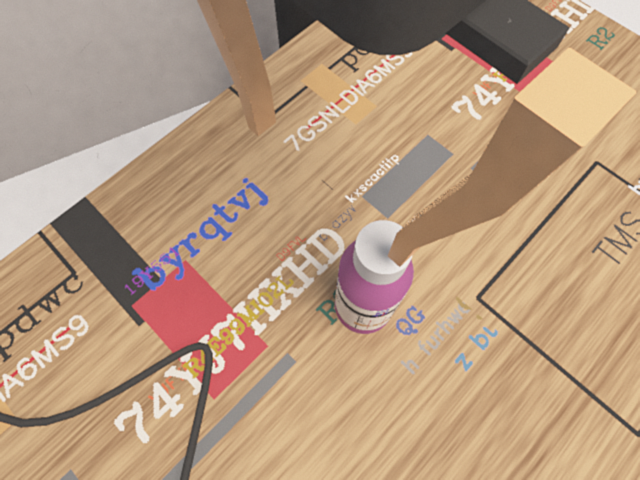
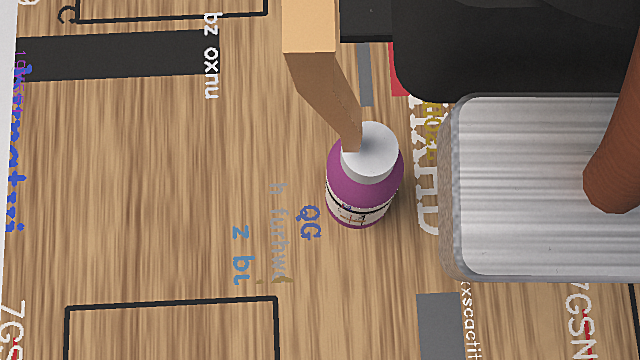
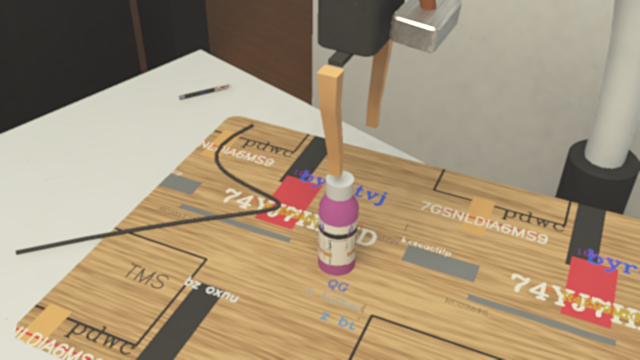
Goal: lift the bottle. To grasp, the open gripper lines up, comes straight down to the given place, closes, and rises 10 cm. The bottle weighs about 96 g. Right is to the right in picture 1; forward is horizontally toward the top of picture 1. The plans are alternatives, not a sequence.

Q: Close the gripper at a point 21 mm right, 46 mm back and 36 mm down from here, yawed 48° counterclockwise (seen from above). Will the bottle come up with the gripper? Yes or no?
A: No

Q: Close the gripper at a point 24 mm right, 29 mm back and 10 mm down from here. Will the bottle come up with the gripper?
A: No

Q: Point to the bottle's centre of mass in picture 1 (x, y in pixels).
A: (370, 284)

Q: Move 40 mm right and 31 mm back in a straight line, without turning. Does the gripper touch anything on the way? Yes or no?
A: No

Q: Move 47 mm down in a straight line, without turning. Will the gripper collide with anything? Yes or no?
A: Yes

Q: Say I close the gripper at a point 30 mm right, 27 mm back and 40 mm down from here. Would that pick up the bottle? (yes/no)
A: yes

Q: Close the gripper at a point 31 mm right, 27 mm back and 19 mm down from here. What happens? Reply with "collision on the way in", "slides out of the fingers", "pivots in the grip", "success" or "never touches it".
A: success

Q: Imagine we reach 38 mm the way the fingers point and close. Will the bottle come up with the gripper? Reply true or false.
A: false

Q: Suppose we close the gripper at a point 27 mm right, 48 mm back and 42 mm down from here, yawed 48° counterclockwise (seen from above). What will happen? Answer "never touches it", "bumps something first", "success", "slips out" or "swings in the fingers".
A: slips out

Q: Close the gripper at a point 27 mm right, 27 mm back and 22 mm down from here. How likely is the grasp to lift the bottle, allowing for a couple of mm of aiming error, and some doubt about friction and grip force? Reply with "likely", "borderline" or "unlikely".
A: likely
